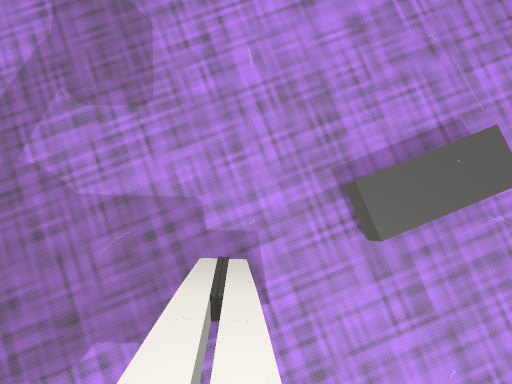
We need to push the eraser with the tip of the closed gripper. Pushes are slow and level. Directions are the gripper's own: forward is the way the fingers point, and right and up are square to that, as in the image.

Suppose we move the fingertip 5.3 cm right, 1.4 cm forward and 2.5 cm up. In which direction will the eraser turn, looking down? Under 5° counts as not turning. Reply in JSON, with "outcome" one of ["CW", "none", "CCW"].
{"outcome": "none"}
